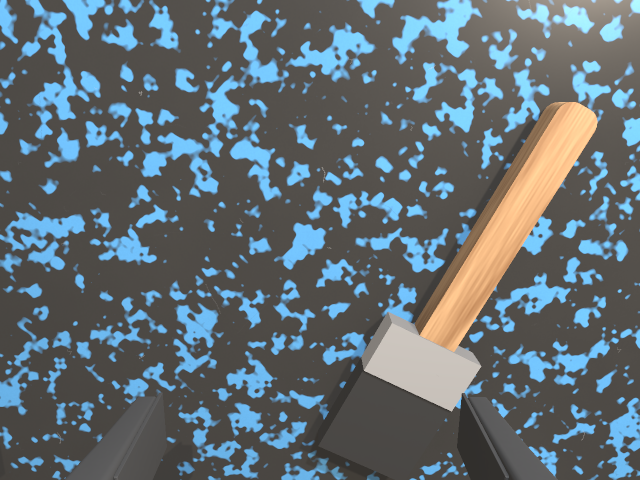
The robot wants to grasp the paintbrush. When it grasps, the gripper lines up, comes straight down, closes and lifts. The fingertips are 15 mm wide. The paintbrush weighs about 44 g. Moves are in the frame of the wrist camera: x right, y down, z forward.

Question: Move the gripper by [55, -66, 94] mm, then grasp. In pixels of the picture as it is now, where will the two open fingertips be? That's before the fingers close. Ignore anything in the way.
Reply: [363, 184] and [527, 185]

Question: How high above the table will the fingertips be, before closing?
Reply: 4 mm

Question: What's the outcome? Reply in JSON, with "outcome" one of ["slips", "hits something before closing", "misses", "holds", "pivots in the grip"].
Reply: {"outcome": "hits something before closing"}

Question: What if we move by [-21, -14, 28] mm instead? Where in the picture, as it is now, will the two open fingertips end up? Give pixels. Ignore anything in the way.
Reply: [122, 337] and [361, 338]

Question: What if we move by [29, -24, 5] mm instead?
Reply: [289, 317] and [571, 318]

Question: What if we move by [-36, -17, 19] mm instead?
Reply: [56, 332] and [311, 332]

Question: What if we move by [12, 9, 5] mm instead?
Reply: [218, 448] and [500, 448]

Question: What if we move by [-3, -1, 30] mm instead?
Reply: [185, 379] and [420, 379]
